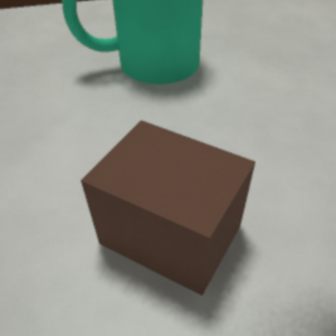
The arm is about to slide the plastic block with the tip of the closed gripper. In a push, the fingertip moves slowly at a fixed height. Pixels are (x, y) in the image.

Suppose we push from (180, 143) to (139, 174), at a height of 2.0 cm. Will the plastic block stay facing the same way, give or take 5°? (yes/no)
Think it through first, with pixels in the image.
In the image, it goes mostly left.
The center of mass is at (171, 206). Projected to the push's height, it's at (171, 211).
The push's line passes above the center of mass.
Pushing left, above the center of mass, turns it counterclockwise.
Answer: no
